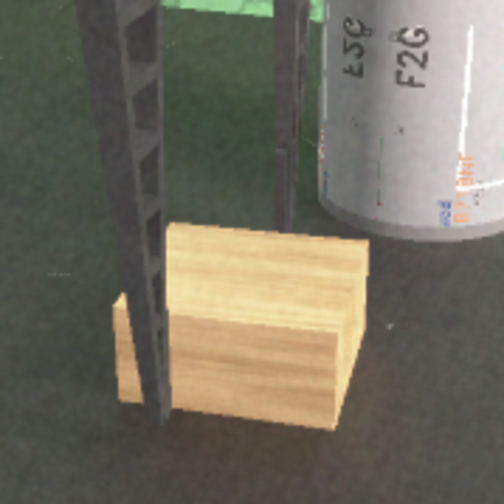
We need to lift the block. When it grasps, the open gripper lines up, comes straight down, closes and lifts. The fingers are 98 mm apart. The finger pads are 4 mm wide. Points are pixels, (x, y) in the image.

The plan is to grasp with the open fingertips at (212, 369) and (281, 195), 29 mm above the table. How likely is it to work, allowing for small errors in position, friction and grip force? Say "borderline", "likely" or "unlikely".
borderline
